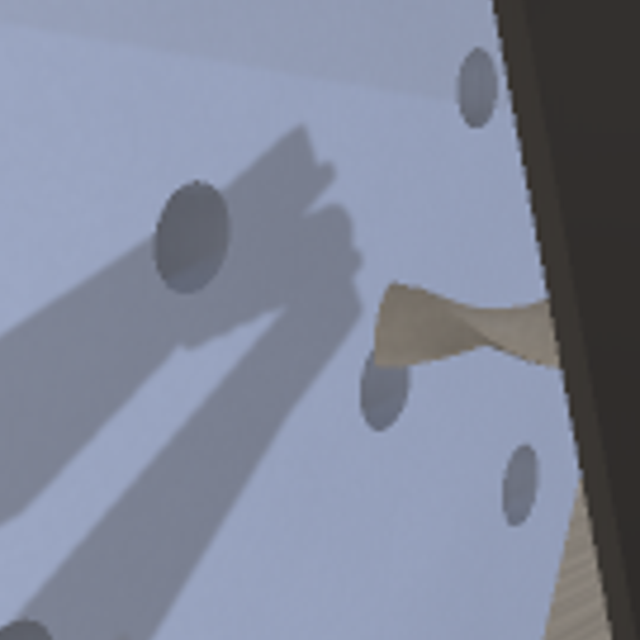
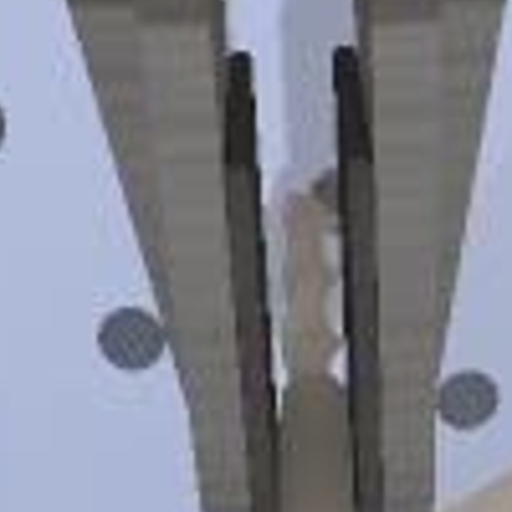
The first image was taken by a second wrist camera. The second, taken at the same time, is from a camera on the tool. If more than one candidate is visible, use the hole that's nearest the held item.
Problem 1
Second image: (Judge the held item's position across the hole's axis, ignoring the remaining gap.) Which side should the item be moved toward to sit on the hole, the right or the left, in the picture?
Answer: right

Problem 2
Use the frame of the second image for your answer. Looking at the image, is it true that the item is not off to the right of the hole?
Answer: Yes

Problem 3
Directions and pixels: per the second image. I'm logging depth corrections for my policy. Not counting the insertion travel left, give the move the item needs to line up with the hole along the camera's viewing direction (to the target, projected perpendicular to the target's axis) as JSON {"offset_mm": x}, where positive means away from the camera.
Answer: {"offset_mm": 4.8}

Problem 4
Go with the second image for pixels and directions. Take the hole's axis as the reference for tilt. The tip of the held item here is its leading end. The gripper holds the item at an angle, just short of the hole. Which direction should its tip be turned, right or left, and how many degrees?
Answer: Left, 5 degrees
